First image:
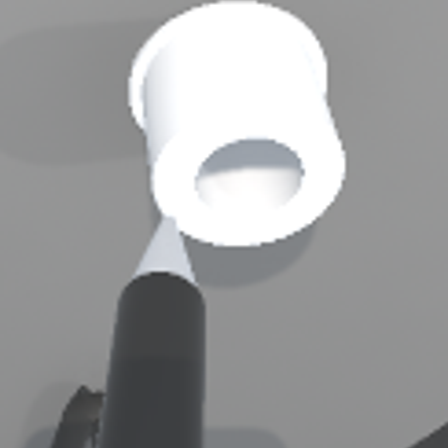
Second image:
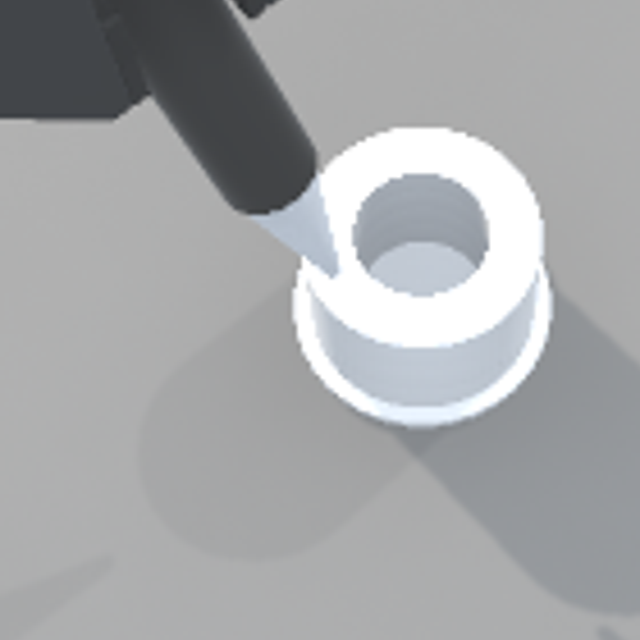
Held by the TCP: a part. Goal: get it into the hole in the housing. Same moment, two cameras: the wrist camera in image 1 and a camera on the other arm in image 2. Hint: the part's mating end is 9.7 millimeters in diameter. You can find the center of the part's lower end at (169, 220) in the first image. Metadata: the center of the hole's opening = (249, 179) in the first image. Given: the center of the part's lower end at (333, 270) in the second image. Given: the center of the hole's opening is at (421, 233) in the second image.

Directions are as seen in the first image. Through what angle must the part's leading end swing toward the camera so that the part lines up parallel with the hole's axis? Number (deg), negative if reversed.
18
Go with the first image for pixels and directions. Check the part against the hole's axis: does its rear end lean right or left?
left
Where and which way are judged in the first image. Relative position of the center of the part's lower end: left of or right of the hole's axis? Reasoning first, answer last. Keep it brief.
Leading end at (169, 220), hole at (249, 179)
Gap along the axis ≈ 6.6 mm
Pushed straight in, it lands at (164, 184)
Its miss has a component of 84.5 px left
Scale that way ≈ 6.88 px/mm
Offset = 84.5 / 6.88 = 12.3 mm
Answer: left
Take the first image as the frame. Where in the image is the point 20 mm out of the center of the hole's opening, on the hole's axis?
(275, 295)
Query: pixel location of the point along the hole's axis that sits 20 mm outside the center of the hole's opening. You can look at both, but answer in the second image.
(419, 151)
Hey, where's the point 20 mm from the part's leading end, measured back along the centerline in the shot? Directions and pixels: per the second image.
(267, 170)
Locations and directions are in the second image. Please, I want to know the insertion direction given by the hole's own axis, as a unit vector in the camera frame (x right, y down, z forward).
[-0.02, 0.35, 0.93]
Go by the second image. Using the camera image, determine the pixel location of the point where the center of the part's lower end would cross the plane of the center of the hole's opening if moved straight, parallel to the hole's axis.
(336, 295)
